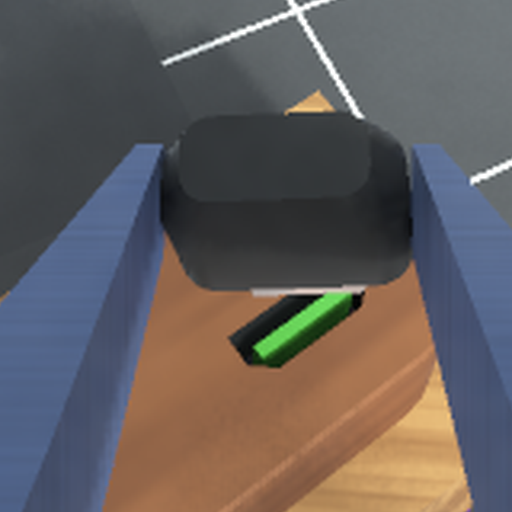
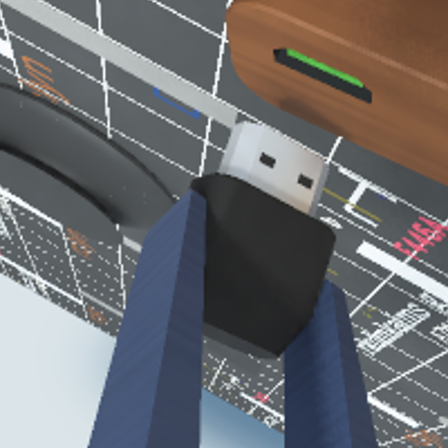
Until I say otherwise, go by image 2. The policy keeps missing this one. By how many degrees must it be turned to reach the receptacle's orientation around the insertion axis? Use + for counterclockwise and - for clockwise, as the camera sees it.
37°

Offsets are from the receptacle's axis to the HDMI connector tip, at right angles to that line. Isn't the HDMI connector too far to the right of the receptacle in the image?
Yes

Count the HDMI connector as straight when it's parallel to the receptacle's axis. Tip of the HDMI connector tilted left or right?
Left

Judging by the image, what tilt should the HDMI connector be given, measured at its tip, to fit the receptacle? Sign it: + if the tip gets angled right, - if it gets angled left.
11°
